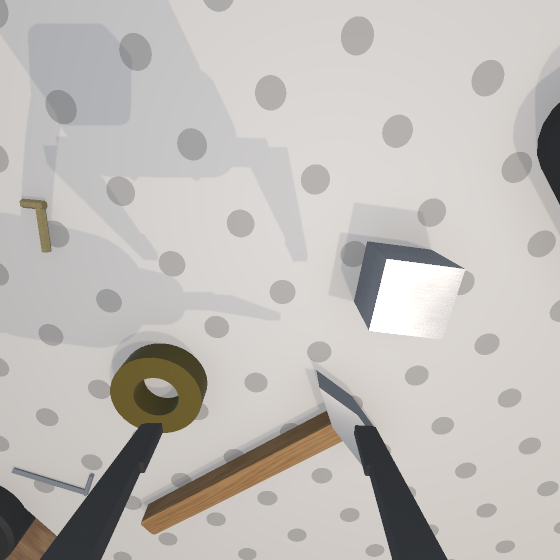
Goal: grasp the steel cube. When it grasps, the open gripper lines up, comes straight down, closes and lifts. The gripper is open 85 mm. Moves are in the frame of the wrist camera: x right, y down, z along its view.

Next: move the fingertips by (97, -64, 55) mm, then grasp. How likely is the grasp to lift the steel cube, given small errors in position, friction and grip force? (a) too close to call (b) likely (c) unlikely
b

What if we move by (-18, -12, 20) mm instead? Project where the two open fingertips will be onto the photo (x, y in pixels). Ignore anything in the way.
(141, 384) and (309, 386)

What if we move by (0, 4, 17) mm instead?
(175, 419) and (346, 421)

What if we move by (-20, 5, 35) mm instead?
(148, 407) and (303, 409)

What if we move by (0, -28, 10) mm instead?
(170, 358) and (349, 360)

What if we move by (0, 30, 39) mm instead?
(187, 449) and (338, 451)

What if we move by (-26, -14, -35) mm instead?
(50, 432) and (301, 435)

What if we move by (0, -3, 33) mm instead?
(184, 395) and (340, 396)

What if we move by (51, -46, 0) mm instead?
(276, 324) and (468, 326)
